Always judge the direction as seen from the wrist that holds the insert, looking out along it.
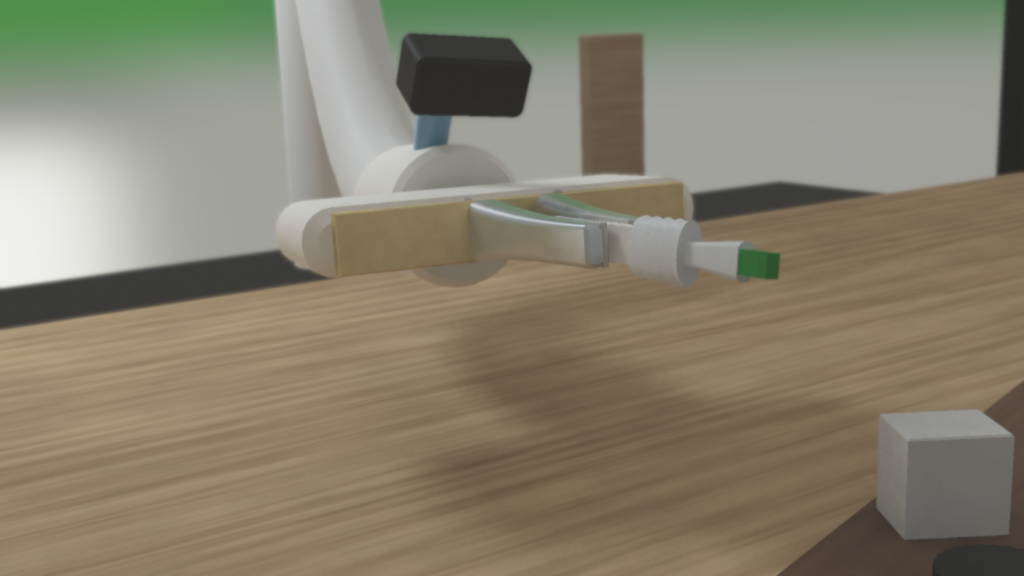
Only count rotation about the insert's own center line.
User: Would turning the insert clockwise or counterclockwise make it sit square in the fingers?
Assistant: Clockwise
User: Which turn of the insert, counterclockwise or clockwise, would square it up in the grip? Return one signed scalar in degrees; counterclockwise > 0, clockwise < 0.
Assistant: -8
